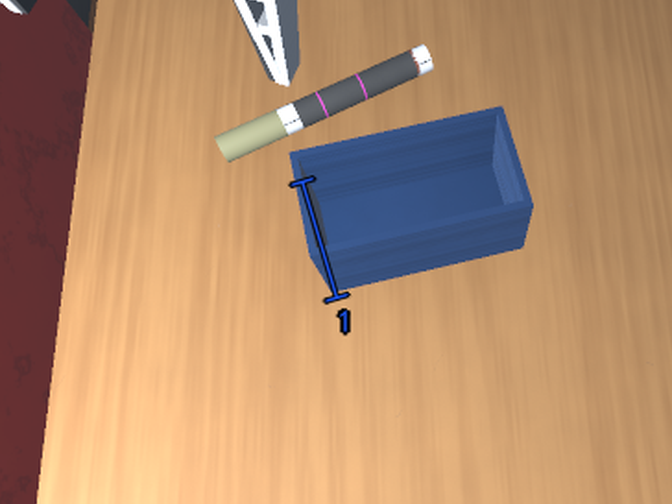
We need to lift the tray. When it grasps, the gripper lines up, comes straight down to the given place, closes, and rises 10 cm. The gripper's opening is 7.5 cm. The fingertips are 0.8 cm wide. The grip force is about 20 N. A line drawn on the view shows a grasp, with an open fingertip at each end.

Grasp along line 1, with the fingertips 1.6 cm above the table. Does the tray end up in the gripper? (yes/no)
yes
